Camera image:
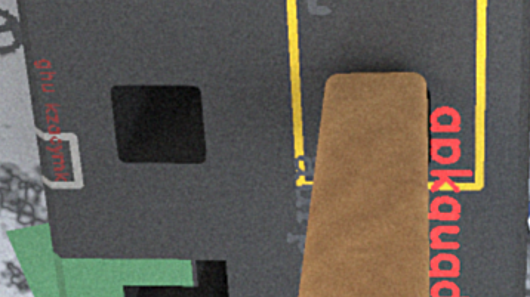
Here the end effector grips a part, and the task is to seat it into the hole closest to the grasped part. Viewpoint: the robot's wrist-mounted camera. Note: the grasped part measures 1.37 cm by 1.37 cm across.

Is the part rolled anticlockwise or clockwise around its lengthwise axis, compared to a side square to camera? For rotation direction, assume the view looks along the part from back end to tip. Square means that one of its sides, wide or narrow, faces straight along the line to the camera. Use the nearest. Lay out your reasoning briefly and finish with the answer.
Across its tip, its midline runs from (327, 117) to (427, 115)
Square to the camera, that would run from (327, 113) to (426, 118)
So it's rolled about 5° anticlockwise
Final answer: anticlockwise

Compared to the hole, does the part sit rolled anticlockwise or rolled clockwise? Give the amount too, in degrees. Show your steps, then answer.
Across its tip, its midline runs from (327, 117) to (427, 115)
Matched to the hole, that would run from (327, 116) to (427, 115)
So it's rolled about 1° anticlockwise
Final answer: 1° anticlockwise

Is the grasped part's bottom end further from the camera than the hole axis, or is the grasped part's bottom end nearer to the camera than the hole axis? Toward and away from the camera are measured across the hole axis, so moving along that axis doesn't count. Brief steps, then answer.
Tip at (377, 116), hole at (377, 127)
Gap along the axis ≈ 3.8 mm
Pushed straight in, it lands at (378, 103)
Its miss has a component of 23.7 px nearer to the camera
Scale that way ≈ 6.22 px/mm
Offset = 23.7 / 6.22 = 3.8 mm
Final answer: nearer

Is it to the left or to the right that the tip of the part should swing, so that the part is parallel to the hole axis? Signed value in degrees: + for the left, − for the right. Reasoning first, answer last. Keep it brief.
Tip at (377, 116)
30 mm back along its center line: (370, 238)
If it were straight, that would be at (360, 238)
The difference has a component of 10.4 px to the right
At about 8.47 px/mm, that's 10.4 / 8.47 = 1.2 mm
Its back end leans asin(1.2 / 30) = 2° that way, so its tip points to the left
Final answer: -2
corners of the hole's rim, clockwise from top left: (322, 79), (430, 80), (431, 173), (326, 172)
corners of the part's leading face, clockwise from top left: (324, 72), (426, 70), (427, 158), (329, 160)
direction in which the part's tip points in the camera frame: [-0.04, -0.44, 0.90]
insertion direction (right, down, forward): [0.00, -0.44, 0.90]
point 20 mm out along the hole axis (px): (367, 203)
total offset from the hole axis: 3.8 mm
